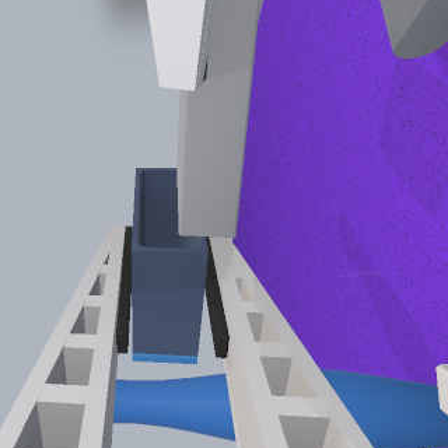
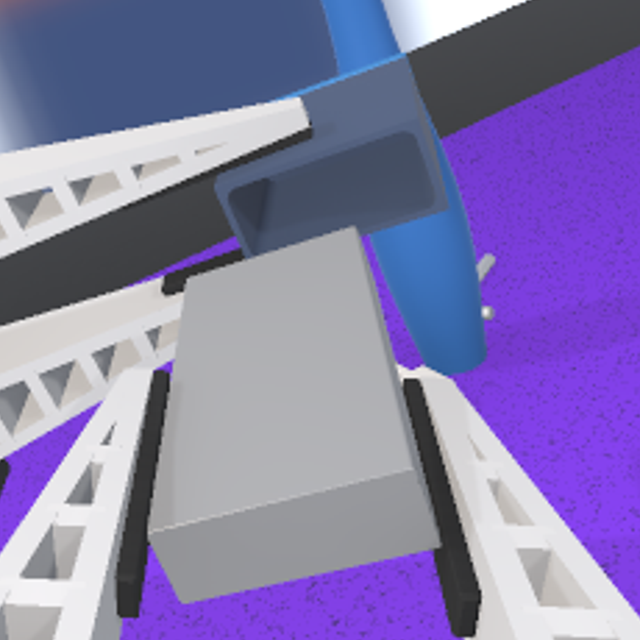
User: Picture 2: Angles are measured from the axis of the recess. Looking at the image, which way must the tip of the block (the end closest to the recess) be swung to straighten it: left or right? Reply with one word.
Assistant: right
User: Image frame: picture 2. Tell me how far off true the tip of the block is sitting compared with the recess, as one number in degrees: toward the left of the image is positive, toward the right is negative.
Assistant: 5°
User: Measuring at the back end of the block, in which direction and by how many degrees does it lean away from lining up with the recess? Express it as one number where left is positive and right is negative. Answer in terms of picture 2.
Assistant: -5°
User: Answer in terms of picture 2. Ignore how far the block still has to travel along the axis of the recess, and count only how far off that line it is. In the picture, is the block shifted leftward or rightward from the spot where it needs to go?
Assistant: It's shifted leftward.
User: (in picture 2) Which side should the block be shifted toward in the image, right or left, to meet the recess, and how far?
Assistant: Right, 7.2 mm
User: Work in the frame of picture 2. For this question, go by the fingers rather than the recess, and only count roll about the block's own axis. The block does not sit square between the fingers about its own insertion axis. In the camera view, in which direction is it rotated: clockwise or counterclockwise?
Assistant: Counterclockwise
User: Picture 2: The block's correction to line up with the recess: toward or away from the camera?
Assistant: Toward
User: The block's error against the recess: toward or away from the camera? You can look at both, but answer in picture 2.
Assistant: Away
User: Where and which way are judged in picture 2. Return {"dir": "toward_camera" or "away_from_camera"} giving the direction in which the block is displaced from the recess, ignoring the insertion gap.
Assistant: {"dir": "away_from_camera"}
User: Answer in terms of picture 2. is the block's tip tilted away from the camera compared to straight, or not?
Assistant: yes
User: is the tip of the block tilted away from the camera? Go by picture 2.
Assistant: yes
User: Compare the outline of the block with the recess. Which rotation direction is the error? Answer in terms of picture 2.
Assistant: Clockwise
